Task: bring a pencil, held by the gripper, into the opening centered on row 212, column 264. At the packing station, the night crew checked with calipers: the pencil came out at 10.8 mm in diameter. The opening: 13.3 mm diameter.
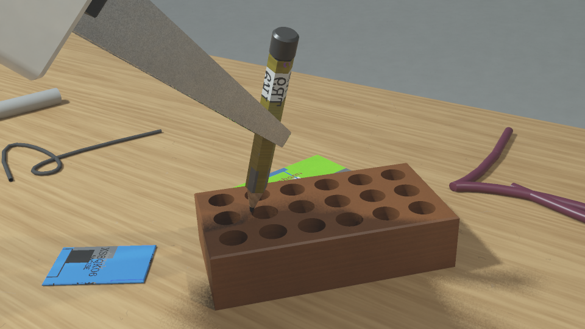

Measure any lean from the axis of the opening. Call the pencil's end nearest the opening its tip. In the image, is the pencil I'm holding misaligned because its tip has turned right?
No

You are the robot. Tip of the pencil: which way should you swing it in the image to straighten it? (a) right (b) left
a

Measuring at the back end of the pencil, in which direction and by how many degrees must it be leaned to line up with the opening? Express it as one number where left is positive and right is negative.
+10.6°

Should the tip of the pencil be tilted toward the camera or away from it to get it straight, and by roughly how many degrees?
Toward the camera, 16.9°

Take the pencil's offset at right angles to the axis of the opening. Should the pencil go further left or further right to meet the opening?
right

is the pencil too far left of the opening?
yes

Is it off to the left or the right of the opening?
left
